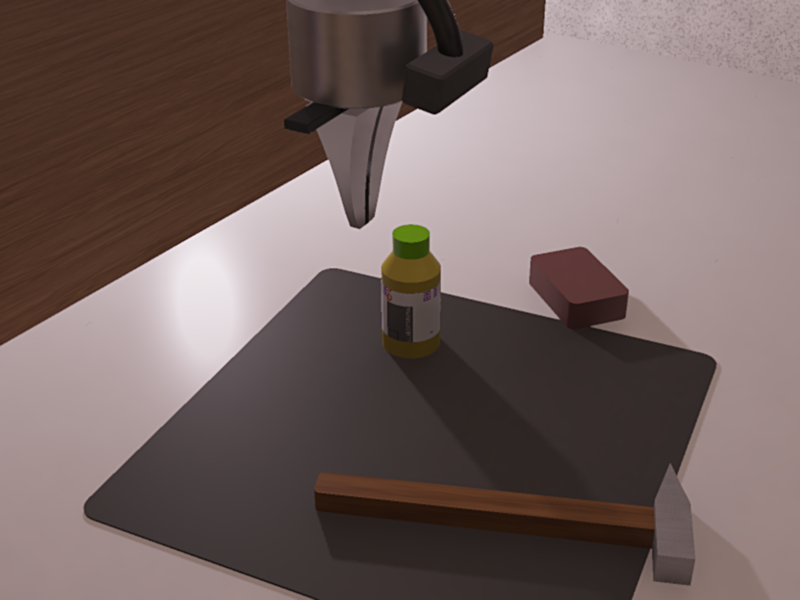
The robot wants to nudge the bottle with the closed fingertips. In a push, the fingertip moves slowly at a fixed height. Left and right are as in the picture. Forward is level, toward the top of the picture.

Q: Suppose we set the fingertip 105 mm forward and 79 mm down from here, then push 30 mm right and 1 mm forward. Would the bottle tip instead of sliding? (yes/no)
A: yes
